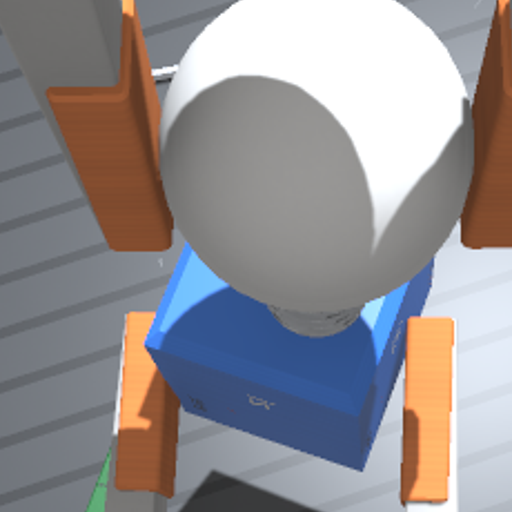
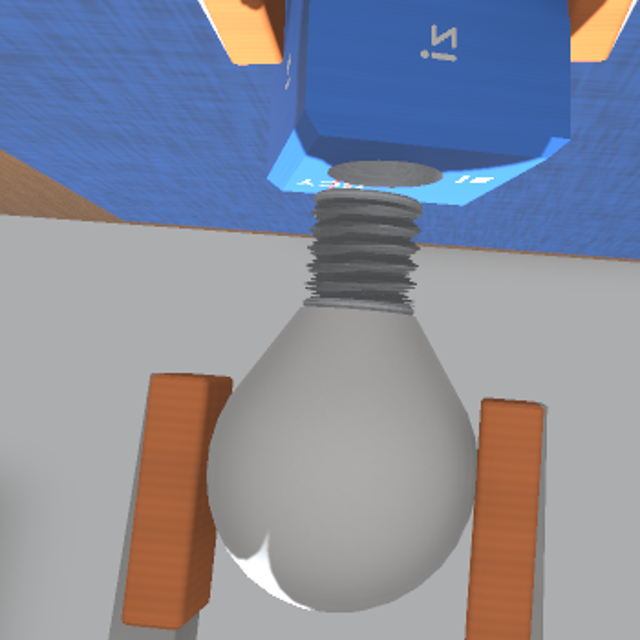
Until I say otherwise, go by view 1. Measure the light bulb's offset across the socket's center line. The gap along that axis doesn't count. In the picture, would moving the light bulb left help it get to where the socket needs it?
Yes

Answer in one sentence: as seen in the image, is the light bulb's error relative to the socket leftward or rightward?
Its error is rightward.

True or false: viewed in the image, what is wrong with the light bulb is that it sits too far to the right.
True

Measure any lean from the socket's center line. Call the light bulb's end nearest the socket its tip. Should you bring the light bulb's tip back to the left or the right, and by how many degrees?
The right, 3.6°

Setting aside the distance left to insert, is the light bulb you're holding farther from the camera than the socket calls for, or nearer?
Nearer
